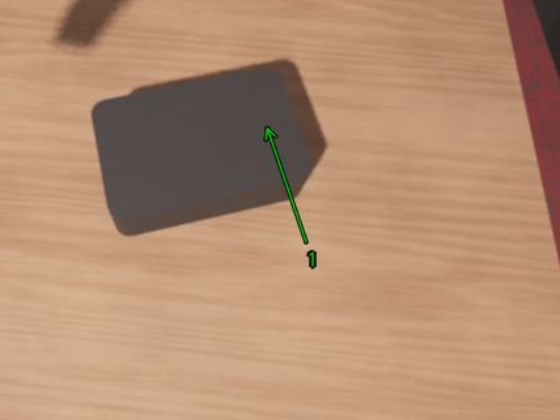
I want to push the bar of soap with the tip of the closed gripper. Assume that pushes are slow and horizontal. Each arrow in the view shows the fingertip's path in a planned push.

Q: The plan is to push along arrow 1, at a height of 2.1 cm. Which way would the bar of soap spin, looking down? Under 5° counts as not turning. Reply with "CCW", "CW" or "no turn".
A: CCW
